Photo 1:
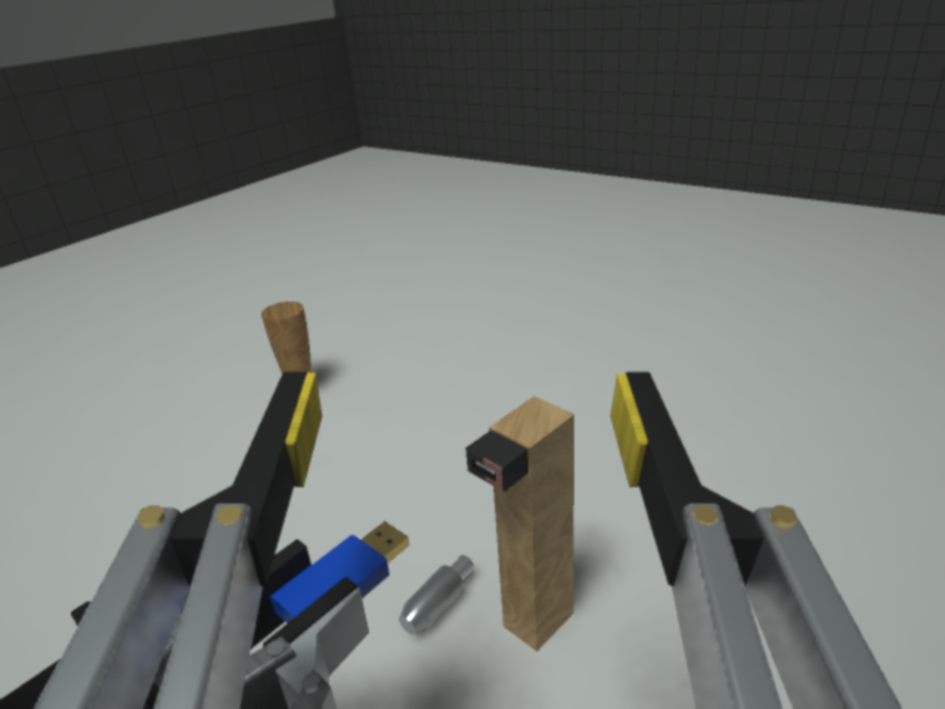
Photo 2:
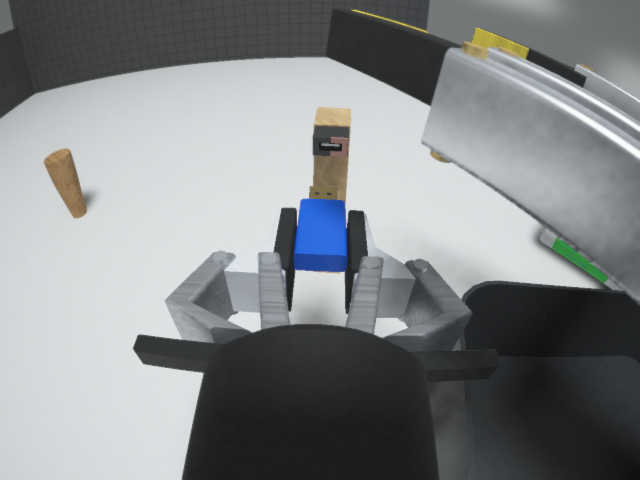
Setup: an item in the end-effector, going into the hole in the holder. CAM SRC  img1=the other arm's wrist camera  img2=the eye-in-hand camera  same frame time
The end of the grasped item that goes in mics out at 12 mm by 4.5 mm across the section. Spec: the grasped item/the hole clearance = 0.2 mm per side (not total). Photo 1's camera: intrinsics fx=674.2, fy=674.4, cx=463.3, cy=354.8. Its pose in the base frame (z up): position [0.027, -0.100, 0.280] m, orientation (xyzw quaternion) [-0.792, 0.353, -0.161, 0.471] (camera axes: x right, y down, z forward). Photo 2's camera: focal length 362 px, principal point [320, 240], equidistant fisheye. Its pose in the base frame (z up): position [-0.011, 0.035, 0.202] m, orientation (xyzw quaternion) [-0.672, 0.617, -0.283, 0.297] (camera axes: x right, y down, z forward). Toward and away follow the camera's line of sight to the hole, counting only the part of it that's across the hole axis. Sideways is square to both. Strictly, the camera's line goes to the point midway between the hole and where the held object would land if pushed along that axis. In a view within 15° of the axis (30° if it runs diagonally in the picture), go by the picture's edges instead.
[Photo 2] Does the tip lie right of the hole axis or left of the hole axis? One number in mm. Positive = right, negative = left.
-0.7

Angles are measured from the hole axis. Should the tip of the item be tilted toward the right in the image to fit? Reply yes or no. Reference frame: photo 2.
yes

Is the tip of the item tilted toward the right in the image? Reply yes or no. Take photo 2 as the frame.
no

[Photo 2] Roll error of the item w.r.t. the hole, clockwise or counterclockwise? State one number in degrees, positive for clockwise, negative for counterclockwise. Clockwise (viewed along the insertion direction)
1

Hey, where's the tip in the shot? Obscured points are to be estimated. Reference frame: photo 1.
[397, 532]

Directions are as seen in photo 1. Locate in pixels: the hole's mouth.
[483, 470]

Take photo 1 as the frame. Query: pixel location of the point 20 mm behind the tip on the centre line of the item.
[352, 569]

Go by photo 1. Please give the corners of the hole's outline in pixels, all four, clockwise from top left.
[471, 458], [495, 472], [496, 482], [472, 468]

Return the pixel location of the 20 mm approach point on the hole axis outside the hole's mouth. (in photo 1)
[445, 498]

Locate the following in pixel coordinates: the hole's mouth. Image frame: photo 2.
[330, 147]

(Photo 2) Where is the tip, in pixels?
[323, 190]

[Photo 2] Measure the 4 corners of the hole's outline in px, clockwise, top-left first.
[318, 142], [342, 143], [341, 151], [318, 150]

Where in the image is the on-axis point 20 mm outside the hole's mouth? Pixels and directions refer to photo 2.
[328, 165]

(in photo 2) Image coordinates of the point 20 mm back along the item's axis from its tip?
[322, 218]

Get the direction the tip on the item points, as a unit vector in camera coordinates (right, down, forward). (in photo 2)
[0.03, -0.67, 0.75]

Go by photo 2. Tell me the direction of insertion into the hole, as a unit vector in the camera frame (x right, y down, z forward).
[0.08, -0.66, 0.75]

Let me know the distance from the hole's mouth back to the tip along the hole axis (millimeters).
42.5

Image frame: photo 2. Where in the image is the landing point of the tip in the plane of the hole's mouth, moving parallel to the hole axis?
[328, 147]

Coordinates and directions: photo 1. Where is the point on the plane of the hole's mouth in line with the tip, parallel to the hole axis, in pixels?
[482, 469]
